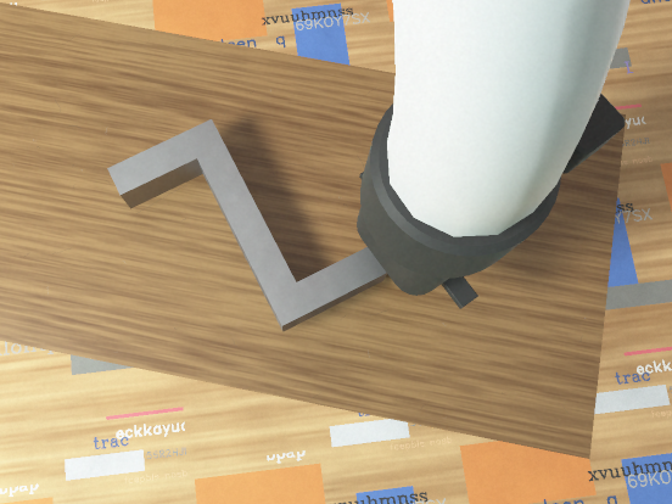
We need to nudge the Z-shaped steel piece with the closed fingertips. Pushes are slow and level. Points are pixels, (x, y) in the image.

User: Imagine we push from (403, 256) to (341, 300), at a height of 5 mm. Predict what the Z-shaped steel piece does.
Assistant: It slides, and turns clockwise by about 20° (seen from above).
